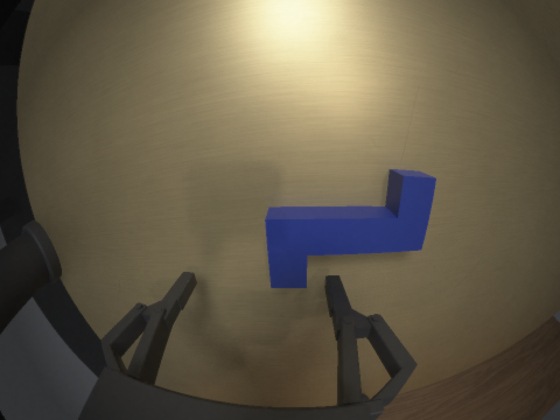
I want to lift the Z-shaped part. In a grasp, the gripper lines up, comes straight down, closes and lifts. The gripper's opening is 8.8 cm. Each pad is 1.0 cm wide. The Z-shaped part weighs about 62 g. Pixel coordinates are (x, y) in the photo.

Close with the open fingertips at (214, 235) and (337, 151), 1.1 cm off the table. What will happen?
The fingers miss it, and close on air.
